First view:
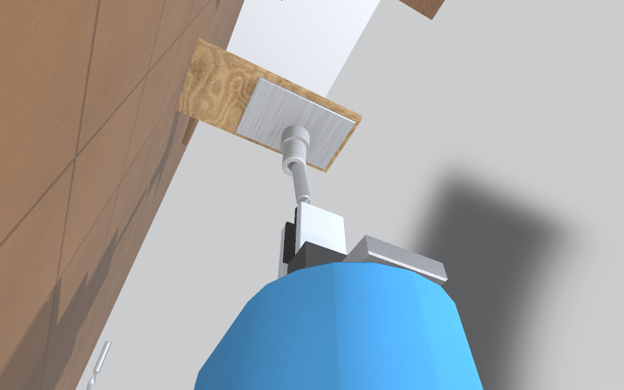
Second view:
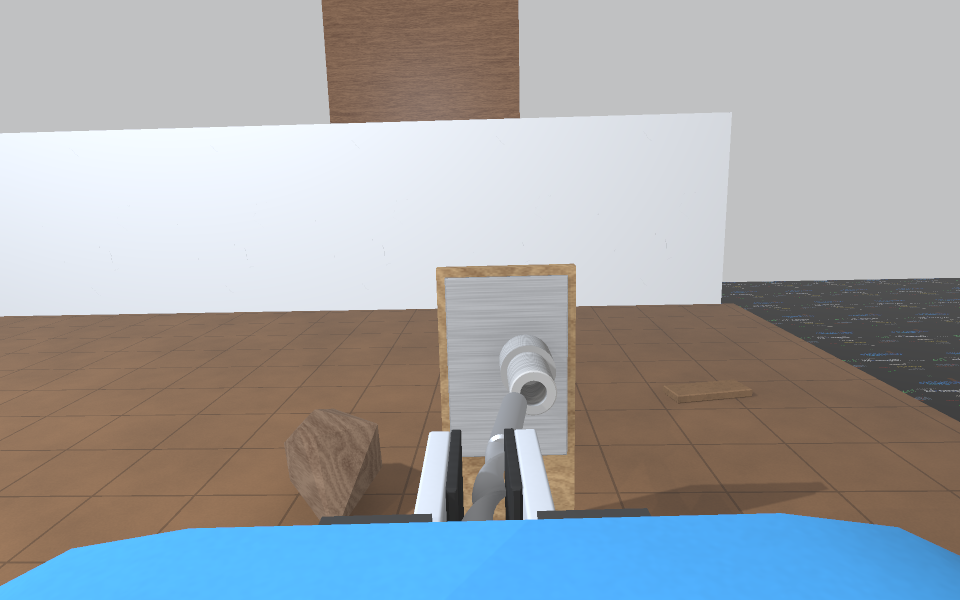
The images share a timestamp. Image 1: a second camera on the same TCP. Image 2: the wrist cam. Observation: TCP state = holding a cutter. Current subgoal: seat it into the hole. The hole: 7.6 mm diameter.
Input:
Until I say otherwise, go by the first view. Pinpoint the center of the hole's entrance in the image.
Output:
x=293, y=167

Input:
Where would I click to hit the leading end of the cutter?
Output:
x=297, y=167

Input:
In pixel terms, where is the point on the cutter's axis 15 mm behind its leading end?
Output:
x=300, y=182

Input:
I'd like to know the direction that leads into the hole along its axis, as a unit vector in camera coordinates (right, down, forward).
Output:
[0.00, -0.65, 0.76]

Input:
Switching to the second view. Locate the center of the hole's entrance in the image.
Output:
x=533, y=393

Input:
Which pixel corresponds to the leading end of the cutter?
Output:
x=514, y=403

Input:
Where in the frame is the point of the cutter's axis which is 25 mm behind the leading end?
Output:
x=505, y=438

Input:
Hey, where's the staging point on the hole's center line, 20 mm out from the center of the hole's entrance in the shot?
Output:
x=540, y=422

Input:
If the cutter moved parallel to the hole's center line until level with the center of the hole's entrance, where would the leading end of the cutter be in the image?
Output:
x=513, y=394

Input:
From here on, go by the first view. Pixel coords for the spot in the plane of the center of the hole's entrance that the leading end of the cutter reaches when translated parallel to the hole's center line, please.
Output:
x=298, y=159

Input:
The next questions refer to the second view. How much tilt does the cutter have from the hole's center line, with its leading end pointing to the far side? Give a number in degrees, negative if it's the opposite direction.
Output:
4.6

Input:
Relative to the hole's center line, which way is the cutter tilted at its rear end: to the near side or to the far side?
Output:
Near side

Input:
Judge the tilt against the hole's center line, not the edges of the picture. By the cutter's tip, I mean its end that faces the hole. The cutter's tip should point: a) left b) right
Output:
a

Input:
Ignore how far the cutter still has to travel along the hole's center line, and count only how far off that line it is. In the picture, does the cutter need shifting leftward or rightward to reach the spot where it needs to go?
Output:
It needs shifting rightward.

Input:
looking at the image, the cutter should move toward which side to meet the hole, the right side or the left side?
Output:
the right side

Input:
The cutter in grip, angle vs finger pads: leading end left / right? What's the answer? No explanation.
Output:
Right

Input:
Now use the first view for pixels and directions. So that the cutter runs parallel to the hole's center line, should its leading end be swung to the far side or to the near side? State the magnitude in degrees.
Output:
Near side, 6.4°

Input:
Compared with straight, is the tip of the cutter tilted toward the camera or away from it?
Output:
The tip is tilted 6.4° away from the camera.
